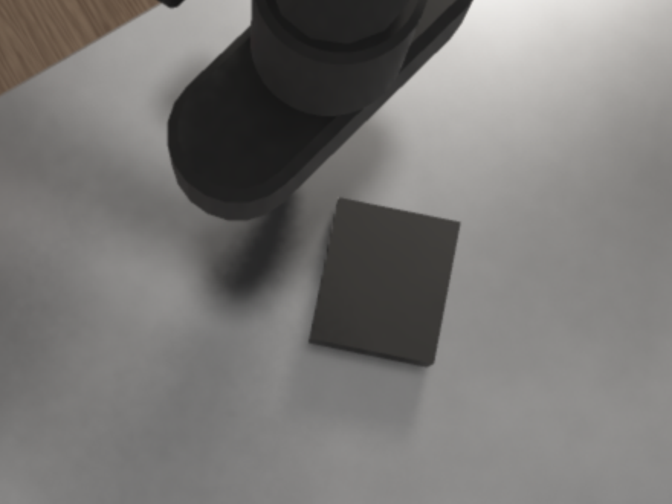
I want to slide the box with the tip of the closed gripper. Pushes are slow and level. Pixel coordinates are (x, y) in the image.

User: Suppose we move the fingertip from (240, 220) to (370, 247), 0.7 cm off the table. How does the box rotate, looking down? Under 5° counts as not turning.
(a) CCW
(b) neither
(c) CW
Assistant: c
